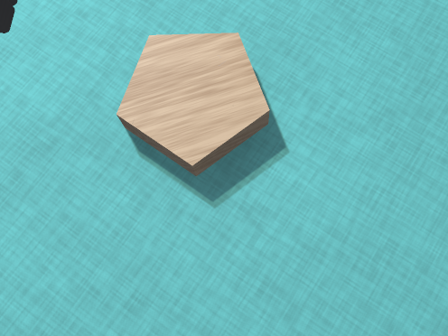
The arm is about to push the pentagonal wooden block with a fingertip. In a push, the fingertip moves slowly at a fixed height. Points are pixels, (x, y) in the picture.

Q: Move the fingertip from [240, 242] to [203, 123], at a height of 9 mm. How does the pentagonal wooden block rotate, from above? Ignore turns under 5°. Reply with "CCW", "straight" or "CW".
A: straight
